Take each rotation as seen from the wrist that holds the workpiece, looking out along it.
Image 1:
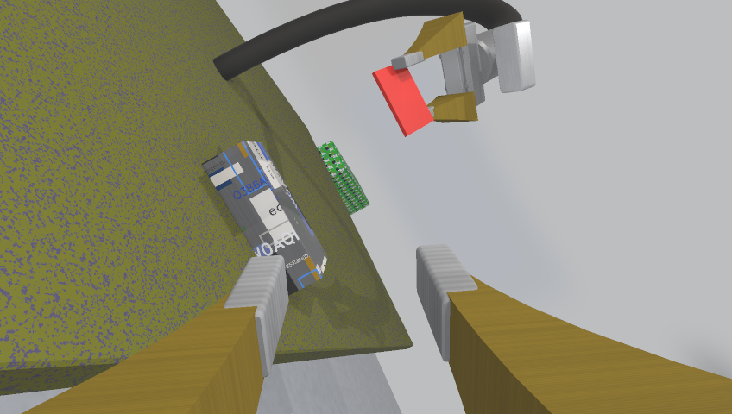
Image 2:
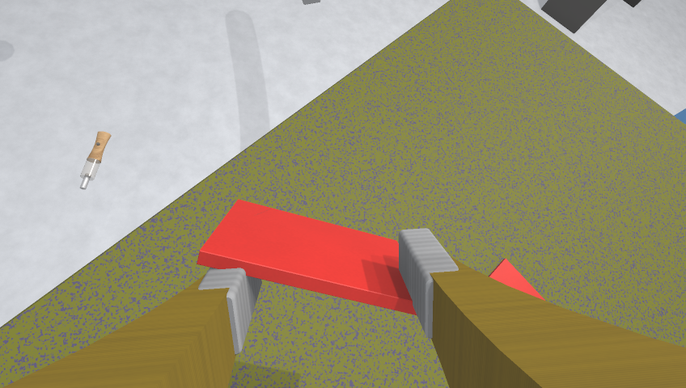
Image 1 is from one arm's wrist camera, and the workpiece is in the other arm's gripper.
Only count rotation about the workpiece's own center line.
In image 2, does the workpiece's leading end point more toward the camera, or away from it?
away

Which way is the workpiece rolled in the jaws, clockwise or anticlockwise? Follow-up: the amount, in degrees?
19° clockwise

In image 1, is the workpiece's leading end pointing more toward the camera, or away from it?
toward
